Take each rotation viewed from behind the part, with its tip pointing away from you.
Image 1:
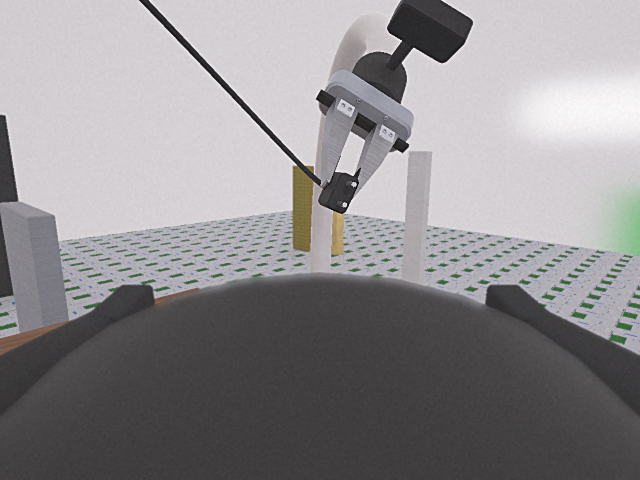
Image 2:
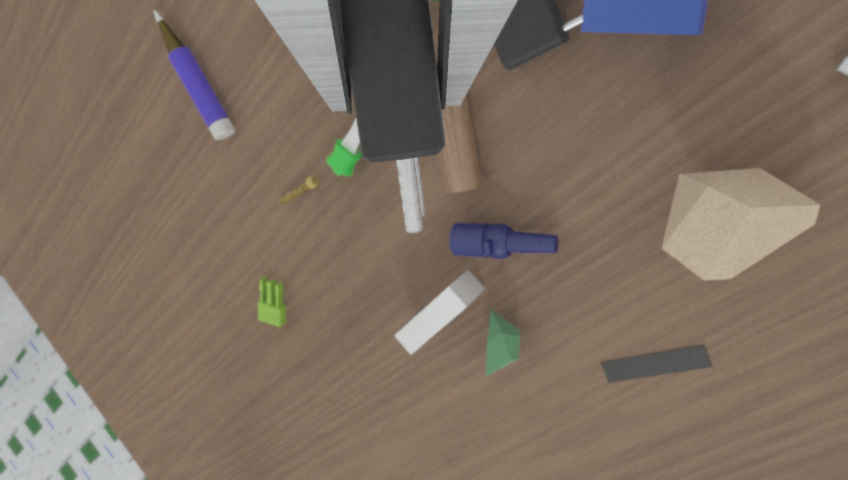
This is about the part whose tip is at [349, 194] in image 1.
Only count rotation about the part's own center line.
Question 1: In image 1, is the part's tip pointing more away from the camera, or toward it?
Toward
